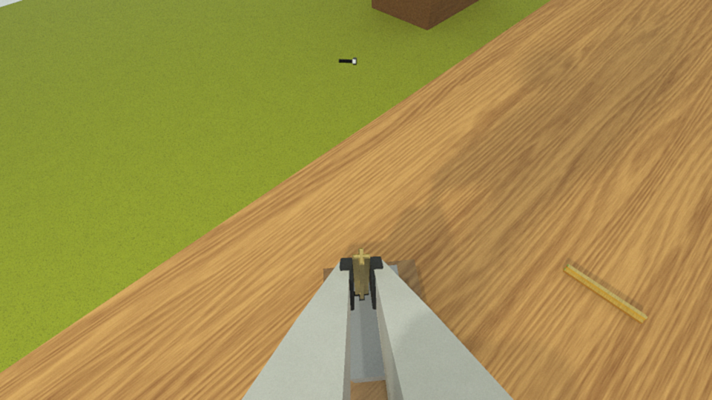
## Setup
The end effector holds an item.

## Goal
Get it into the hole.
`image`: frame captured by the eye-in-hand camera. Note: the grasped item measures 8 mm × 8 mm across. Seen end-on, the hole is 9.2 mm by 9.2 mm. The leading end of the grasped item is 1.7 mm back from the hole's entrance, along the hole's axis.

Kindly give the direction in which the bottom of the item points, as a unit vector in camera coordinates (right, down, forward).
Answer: [0.02, 0.55, 0.84]
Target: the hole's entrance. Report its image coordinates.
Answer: (361, 292)
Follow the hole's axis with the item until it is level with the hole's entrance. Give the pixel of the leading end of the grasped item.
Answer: (361, 293)
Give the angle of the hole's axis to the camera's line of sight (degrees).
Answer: 17°
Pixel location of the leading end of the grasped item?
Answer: (361, 292)
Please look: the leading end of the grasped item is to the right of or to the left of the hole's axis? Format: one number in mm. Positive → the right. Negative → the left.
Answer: +0.1
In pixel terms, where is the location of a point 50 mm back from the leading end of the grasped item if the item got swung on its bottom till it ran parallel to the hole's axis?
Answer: (356, 261)
